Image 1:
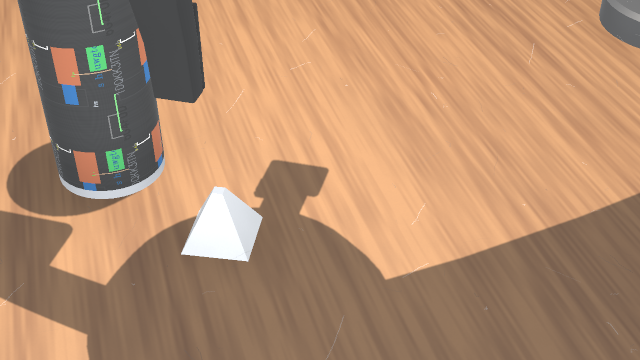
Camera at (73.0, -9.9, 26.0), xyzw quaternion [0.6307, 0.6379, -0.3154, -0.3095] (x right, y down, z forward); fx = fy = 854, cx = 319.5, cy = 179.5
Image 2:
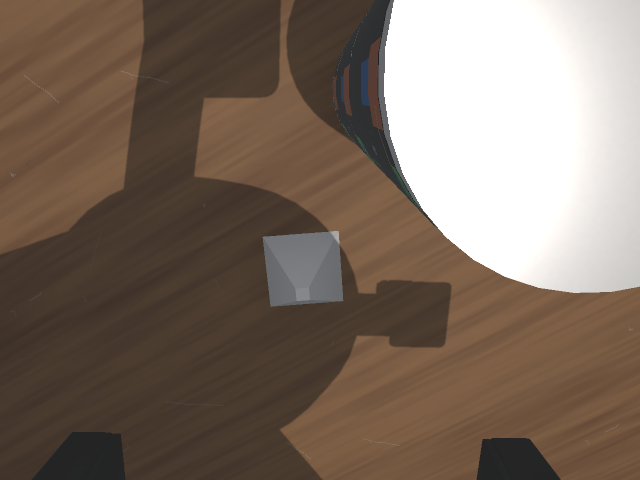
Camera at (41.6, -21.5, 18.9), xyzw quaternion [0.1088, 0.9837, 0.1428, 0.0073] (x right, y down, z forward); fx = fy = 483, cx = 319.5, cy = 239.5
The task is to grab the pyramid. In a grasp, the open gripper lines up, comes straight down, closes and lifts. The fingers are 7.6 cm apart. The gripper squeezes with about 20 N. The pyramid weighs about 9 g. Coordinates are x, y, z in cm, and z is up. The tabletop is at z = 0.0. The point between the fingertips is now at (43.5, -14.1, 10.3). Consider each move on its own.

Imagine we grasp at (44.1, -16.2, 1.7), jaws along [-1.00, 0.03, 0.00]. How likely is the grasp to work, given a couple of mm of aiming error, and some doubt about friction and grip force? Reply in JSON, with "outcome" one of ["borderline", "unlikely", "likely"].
{"outcome": "borderline"}

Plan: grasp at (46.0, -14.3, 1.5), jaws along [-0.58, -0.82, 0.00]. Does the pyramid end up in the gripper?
No
